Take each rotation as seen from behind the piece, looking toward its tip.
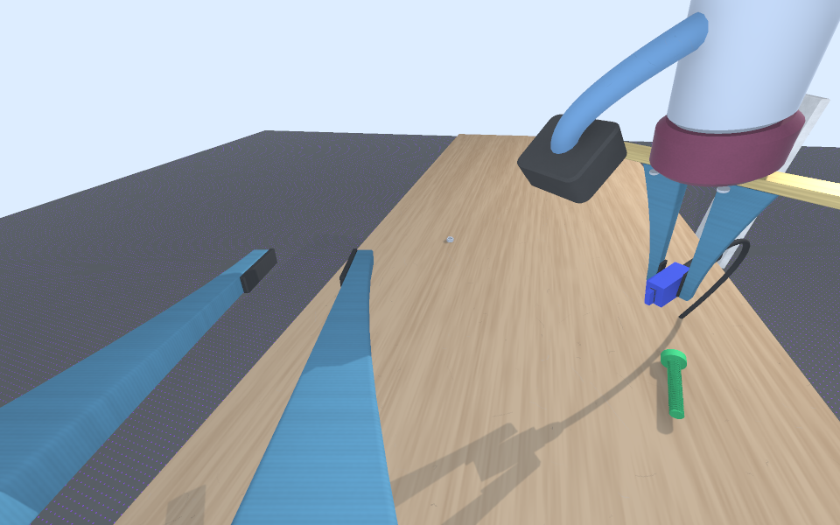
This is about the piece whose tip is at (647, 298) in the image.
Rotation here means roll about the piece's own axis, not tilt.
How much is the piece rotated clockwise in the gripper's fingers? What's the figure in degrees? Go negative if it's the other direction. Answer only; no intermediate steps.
5.8
